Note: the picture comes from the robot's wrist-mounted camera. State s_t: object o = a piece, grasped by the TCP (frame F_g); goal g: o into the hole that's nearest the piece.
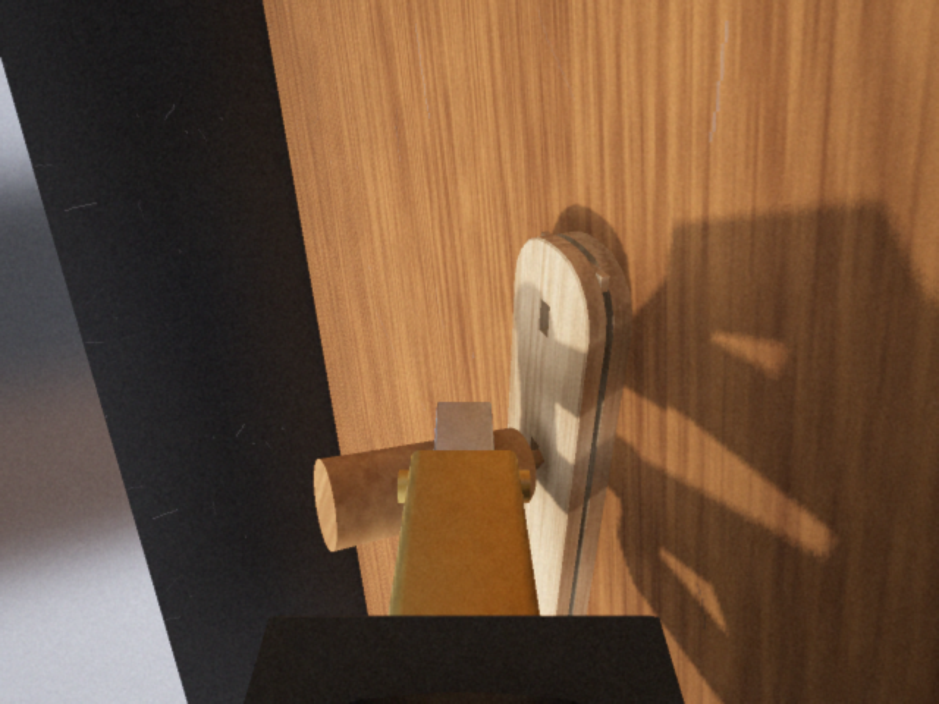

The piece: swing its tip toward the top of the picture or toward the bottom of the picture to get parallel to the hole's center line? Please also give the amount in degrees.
3.2° up

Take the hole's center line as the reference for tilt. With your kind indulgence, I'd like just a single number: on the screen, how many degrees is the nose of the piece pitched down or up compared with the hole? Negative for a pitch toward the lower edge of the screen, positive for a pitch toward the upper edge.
-3.2°

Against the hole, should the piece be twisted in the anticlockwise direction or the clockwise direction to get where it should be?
anticlockwise

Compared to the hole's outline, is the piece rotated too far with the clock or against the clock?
with

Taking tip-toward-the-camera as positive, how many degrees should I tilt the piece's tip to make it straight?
7.9 degrees

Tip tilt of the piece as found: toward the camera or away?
As found, the tip is tilted 7.9° away from the camera.

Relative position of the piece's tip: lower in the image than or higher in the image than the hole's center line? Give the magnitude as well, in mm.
1.9 mm lower

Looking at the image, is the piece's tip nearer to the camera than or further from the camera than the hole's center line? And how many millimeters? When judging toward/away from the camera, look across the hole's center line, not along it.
1.9 mm nearer

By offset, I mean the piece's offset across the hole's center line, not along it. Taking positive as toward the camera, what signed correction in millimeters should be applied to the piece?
-1.9 mm

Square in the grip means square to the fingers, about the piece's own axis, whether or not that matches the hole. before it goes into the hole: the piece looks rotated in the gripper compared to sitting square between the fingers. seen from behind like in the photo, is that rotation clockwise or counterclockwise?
clockwise
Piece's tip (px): (537, 461)
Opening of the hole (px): (534, 452)
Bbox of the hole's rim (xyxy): [529, 435, 538, 469]
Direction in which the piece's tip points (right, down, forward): [0.90, -0.10, 0.42]
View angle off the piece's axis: 60.1°

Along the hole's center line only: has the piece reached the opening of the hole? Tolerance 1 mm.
Yes
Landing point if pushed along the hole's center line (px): (539, 460)
